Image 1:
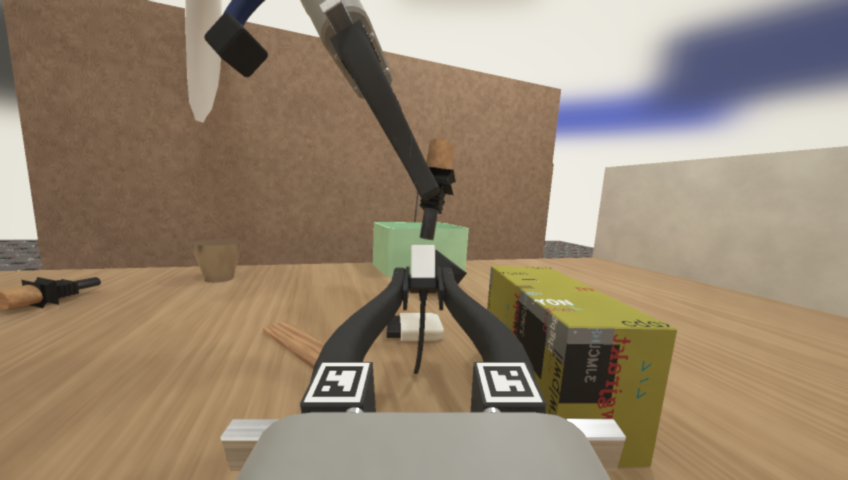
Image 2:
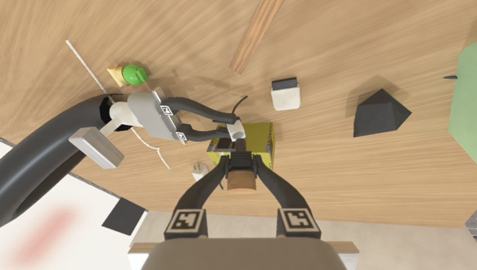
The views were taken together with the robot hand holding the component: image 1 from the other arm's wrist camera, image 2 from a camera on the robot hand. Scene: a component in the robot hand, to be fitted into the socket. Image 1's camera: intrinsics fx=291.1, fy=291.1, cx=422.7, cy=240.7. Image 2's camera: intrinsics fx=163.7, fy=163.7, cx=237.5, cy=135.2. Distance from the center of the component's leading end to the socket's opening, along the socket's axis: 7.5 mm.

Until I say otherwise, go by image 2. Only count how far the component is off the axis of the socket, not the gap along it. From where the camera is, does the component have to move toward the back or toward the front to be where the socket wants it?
front

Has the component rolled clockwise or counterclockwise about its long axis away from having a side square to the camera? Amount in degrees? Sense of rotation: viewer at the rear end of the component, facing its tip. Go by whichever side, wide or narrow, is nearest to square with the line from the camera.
Unclear from this view: probably between 19 degrees clockwise and 11 degrees counterclockwise. A closer look or another angle would help.

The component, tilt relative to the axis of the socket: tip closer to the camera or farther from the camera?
Closer

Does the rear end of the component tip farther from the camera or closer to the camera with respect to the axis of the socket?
Farther

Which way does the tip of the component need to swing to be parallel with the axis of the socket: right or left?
Left

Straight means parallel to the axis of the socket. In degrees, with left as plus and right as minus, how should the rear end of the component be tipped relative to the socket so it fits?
-17°

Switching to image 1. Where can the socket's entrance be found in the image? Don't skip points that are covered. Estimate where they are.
(423,249)

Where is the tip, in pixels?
(426,239)

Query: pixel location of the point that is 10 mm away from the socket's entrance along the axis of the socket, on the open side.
(423,234)

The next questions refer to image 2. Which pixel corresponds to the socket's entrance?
(238,135)

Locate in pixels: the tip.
(240,140)

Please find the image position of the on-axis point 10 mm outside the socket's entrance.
(240,140)

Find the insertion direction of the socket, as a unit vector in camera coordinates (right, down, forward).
[-0.25, -0.62, 0.74]

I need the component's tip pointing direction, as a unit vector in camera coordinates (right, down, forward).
[0.00, -0.79, 0.61]

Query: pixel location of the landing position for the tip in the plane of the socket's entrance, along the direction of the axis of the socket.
(239,136)

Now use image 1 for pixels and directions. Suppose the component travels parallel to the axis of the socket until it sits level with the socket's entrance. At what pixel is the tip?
(426,249)
